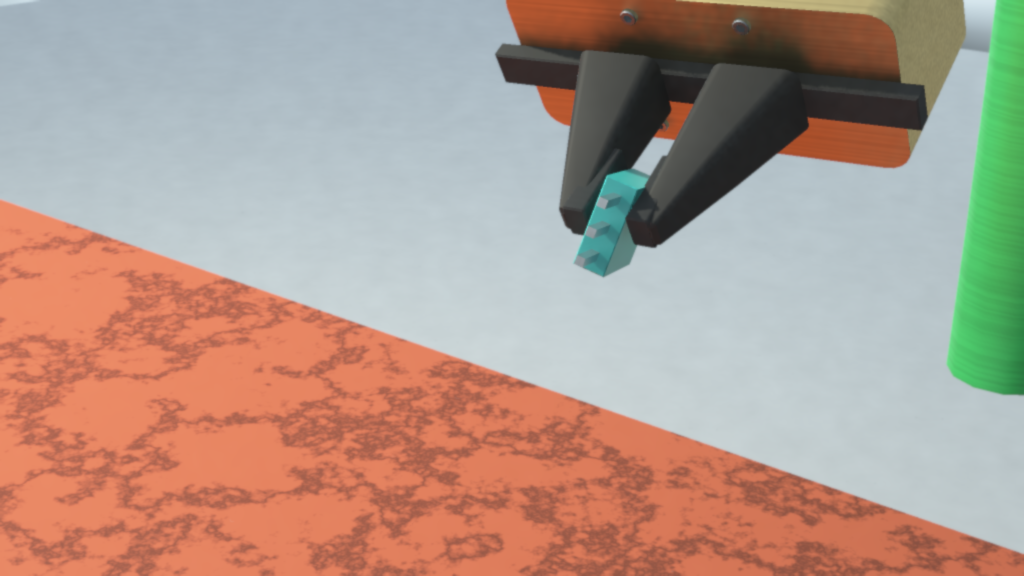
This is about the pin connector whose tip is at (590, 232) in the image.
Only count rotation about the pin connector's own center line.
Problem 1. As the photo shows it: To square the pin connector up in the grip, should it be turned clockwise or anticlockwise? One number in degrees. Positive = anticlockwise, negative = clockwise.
16.1
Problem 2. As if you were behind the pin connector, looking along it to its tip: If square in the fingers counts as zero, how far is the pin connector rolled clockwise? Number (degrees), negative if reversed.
-16.1
